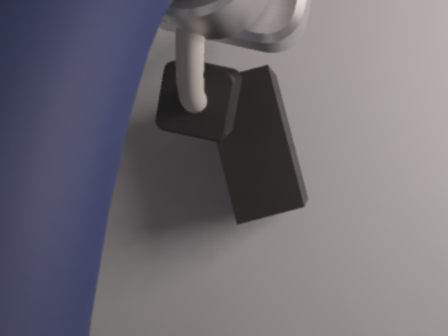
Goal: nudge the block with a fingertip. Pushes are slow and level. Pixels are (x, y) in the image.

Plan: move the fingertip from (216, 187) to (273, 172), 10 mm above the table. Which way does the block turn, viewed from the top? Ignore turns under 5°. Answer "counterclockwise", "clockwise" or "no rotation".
counterclockwise
